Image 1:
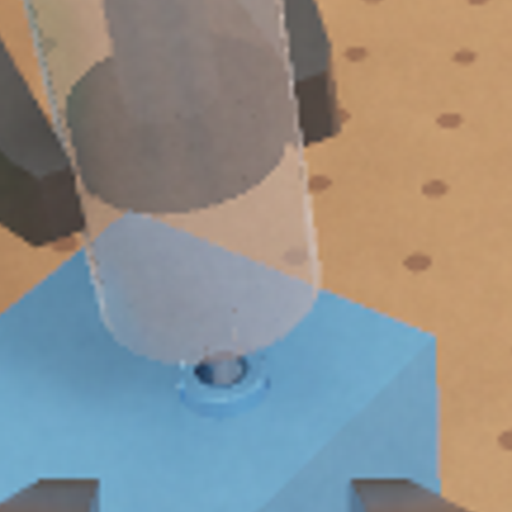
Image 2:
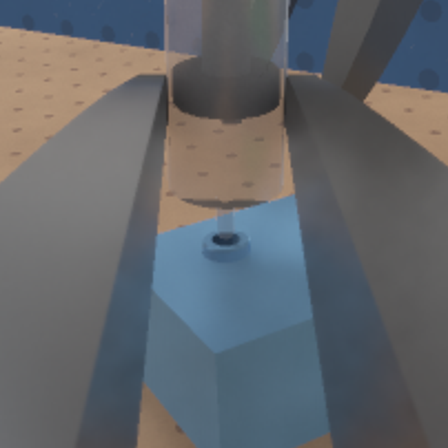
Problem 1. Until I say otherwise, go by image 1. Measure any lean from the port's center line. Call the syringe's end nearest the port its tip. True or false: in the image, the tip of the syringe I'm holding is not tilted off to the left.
True

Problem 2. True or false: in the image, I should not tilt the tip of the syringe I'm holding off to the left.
False

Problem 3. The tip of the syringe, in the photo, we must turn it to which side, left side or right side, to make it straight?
left

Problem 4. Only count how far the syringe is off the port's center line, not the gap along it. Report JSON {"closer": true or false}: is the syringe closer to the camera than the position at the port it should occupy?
{"closer": true}

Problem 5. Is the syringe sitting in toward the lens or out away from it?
in

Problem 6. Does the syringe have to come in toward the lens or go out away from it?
out
